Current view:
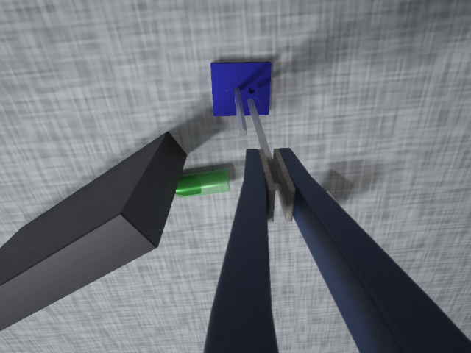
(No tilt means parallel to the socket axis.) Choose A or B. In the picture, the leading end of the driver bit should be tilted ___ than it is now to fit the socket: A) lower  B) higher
A
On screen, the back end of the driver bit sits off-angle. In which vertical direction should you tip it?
Up
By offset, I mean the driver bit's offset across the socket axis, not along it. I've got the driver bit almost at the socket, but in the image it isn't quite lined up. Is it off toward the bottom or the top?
bottom
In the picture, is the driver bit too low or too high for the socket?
It's too low in the picture.
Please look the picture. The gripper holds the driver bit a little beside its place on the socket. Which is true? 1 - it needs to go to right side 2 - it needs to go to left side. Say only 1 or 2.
1
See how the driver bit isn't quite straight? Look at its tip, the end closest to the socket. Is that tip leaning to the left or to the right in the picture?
Left
